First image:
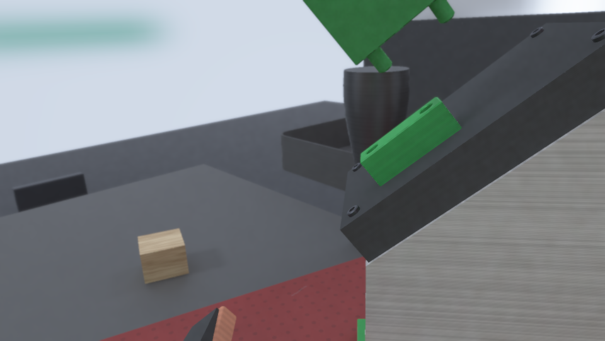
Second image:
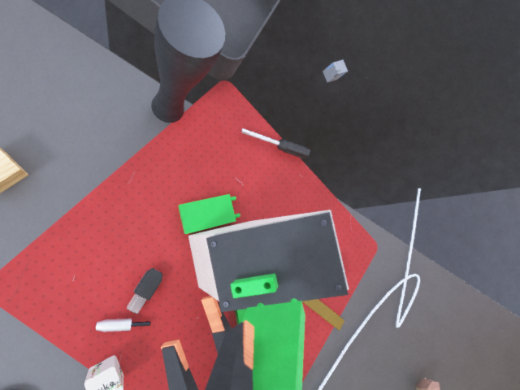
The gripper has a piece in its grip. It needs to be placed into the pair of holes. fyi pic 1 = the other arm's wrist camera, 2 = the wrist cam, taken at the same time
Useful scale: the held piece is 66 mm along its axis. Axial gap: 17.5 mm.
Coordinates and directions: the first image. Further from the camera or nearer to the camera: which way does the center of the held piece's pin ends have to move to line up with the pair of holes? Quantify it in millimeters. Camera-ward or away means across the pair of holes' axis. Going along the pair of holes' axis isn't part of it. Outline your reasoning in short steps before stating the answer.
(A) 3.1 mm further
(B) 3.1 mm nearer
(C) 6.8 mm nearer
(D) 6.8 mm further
The first image: leading end at [416, 44], pair of holes at [397, 129]
The second image: leading end at [277, 303], pair of holes at [252, 288]
Let g be the gap along the axis, d the offset away from the first image's camera, and s the offset to the right in the first image
s ≈ 18.9 mm
In the first image it looks 15.3 mm out along the axis: 0.98 g + 0.22 d - 0.02 s = 15.3
In the second image it looks 17.1 mm across the axis (right is positive): -0.79 d + 0.62 s = 17.1
Solving: g = 17.5 mm, d = -6.8 mm
Final answer: D
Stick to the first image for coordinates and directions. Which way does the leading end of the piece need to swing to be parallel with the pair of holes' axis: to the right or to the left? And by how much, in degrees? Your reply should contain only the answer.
0 degrees
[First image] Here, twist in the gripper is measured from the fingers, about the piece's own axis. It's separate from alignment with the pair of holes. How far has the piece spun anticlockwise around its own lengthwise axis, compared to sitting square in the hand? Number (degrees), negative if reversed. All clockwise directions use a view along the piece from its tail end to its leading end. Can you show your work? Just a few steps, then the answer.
Across its leading end, its midline runs from [380, 73] to [455, 13]
Square in the fingers, that would run from [387, 76] to [445, 13]
So it's rolled about 26° clockwise
Final answer: -26
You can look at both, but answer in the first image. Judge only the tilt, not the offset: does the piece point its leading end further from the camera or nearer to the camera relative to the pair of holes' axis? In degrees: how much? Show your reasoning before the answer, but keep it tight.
If it were straight, the piece would be seen about 84° from end-on
It's seen about 72° from end-on
Its tail end leans 84 - 72 = 12° nearer to the camera, so its leading end points further from the camera
Final answer: 12 degrees further
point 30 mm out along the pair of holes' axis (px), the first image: [336, 53]
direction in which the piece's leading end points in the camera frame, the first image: [0.66, 0.67, 0.35]
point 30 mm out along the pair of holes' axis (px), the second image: [239, 304]
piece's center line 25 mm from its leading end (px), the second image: [271, 331]
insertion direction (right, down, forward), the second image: [0.23, 0.00, 0.97]
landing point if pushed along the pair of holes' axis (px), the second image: [282, 293]
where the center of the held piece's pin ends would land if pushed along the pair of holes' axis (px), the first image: [453, 93]
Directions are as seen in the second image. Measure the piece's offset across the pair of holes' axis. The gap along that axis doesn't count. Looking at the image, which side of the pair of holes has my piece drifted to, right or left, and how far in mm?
Right, 20.0 mm
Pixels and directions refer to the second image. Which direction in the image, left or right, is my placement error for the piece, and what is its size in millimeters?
Right, 20.0 mm
